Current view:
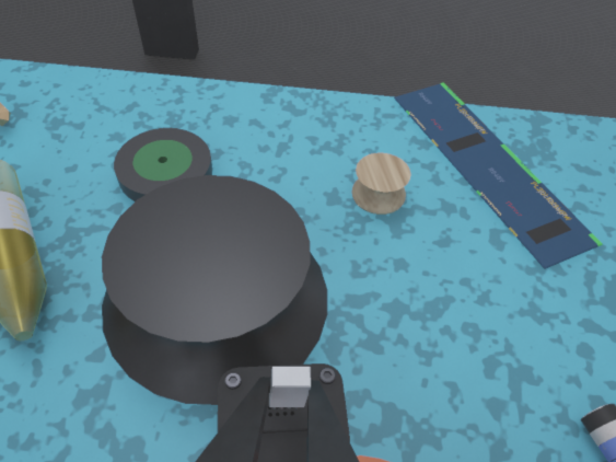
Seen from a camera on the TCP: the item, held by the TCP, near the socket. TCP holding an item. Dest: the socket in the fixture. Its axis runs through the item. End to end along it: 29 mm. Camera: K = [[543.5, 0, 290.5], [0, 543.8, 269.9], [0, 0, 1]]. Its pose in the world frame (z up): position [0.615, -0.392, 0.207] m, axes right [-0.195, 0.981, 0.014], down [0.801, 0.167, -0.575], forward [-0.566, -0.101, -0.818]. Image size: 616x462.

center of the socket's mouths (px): (281, 410)
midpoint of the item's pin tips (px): (285, 404)
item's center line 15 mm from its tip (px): (288, 390)
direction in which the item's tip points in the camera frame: [-0.07, 0.50, 0.87]
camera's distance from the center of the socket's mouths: 19.3 cm
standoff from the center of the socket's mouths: 4.4 mm
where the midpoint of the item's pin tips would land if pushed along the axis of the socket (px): (285, 408)
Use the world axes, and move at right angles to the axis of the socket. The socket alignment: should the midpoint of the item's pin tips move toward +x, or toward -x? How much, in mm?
0.8 mm +x
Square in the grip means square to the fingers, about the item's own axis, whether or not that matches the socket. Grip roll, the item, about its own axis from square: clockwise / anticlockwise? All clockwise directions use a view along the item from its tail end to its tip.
anticlockwise
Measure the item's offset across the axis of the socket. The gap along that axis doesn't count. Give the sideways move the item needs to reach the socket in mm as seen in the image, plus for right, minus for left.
-1.4 mm
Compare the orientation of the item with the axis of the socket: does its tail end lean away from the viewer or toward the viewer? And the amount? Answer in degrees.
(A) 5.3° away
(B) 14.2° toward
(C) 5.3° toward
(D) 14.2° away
C
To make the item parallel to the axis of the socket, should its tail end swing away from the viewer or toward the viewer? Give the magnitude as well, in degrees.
5.3° away
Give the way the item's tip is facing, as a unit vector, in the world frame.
[-0.08, -0.07, -0.99]
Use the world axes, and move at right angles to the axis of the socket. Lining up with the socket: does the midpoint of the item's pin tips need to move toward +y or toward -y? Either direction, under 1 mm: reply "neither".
-y
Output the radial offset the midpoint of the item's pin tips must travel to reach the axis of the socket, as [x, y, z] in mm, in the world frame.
[0.8, -1.3, 0.0]
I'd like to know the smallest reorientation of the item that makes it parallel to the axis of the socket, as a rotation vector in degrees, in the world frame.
[4, -5, 0]
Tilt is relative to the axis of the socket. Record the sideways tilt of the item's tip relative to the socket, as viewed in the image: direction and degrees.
Left, 3.3°
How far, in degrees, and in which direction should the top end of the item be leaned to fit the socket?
3.3° to the left
